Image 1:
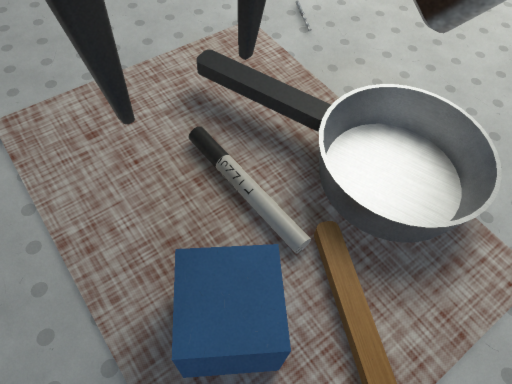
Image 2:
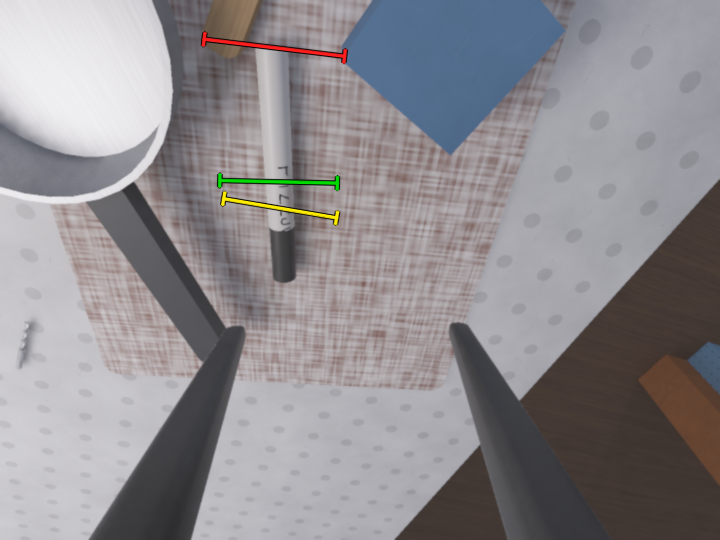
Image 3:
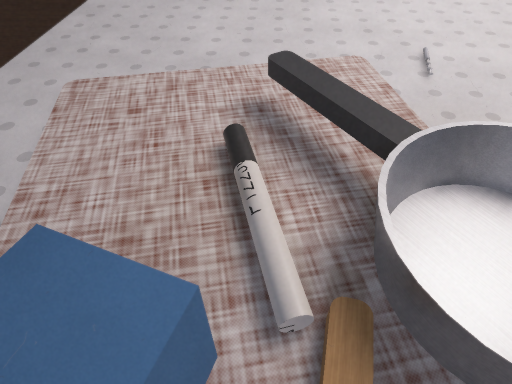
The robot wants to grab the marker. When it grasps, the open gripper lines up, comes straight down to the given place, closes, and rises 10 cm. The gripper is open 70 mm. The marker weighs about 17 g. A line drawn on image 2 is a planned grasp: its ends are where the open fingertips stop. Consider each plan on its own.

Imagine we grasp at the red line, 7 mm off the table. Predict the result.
A finger hits the cube on the way in.

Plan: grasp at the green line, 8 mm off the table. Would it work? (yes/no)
yes
